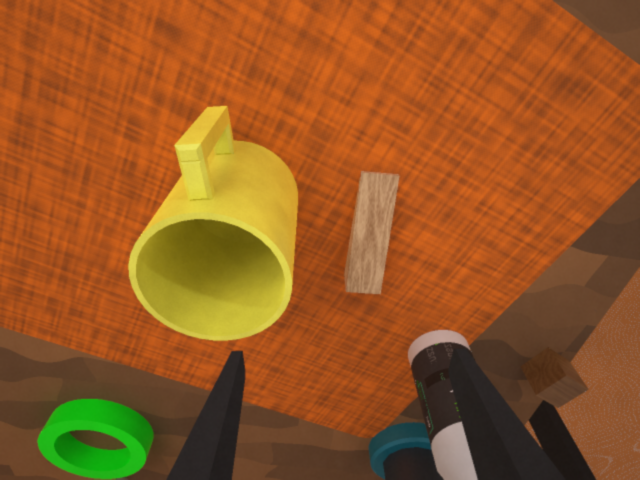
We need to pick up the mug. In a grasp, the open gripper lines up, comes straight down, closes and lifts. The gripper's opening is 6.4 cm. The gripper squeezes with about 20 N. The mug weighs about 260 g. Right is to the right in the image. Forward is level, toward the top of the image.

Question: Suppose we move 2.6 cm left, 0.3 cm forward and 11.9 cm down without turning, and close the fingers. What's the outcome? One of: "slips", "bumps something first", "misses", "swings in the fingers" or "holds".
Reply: bumps something first
